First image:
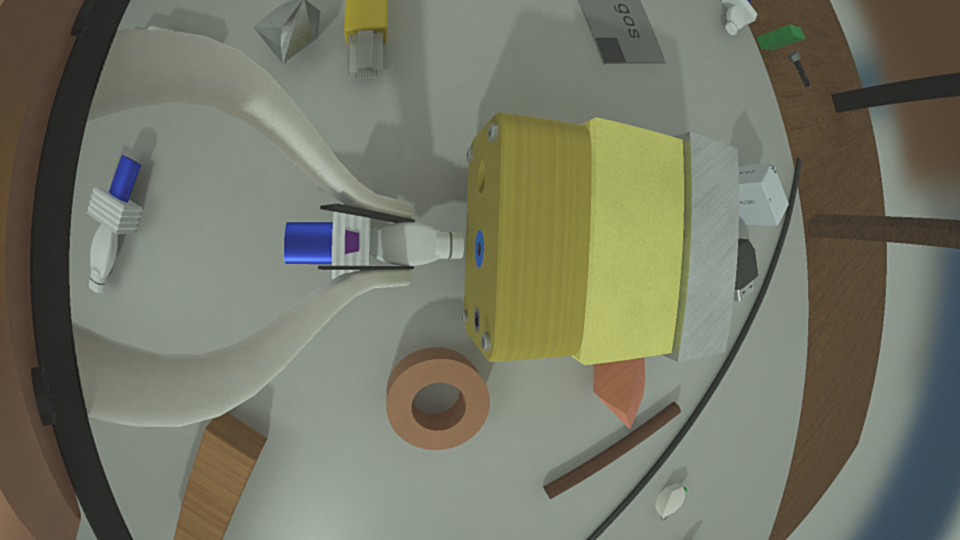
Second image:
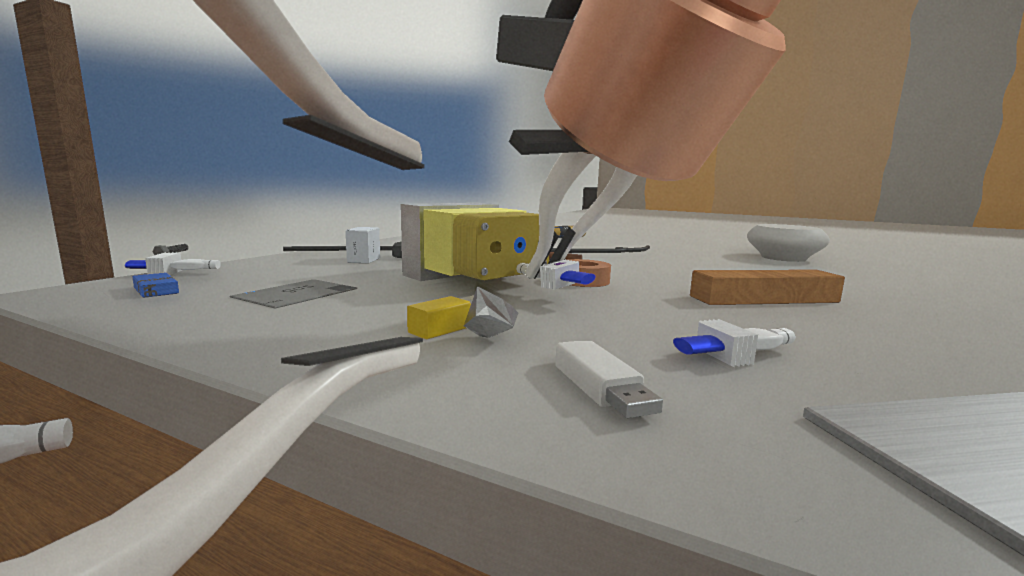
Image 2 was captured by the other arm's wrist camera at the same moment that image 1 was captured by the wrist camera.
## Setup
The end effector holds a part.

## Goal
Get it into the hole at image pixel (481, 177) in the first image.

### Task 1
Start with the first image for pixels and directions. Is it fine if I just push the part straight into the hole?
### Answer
No. Swing the part's rear end 2.5° to the far side, pivoting on its tip. Twist it 5.0° clockwise, as seen from its rear end. Move the part 19.7 mm toward the top of the picture and 12.7 mm to the near side. Then guide it straight in.
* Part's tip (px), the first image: (461, 245)
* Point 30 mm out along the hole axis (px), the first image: (367, 171)
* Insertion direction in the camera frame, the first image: [0.97, 0.01, 0.24]
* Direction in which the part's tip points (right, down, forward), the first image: [0.96, 0.01, 0.28]
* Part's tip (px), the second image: (521, 268)
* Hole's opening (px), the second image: (495, 247)
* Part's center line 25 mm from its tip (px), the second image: (550, 272)
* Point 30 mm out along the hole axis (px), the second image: (531, 254)
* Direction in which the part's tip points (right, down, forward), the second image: [-0.67, -0.14, 0.73]
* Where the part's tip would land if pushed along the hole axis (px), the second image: (518, 267)
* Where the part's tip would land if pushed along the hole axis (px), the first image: (468, 245)

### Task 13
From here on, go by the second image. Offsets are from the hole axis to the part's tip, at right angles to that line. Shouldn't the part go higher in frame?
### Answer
Yes

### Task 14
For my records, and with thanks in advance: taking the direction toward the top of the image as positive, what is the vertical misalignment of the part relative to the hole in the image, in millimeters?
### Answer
-9.0 mm
